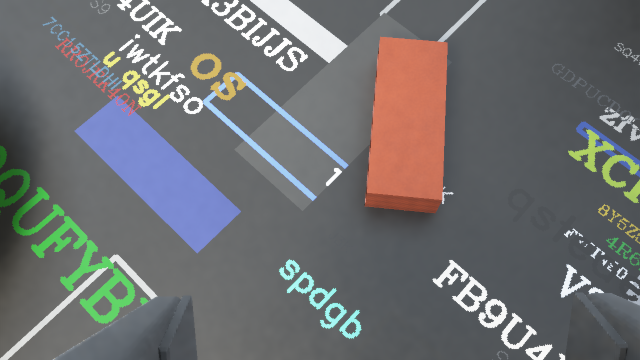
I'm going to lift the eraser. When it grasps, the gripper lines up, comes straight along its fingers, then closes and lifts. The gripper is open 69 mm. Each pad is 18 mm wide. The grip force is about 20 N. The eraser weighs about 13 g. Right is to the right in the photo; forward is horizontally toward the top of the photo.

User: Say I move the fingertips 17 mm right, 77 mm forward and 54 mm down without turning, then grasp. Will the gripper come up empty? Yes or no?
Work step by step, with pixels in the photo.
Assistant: Open fingertips: (301, 112) and (516, 109)
Their height above the table: 12 mm
Way in: clear.
The fingers overlap it by 8 mm from their tips.
Width at the pads: 23 mm
Once gripped, the pads press on it about 10° from head-on.
Weight: about 13 g
Center of mass: (407, 122)
The pads can hold that.
Answer: No
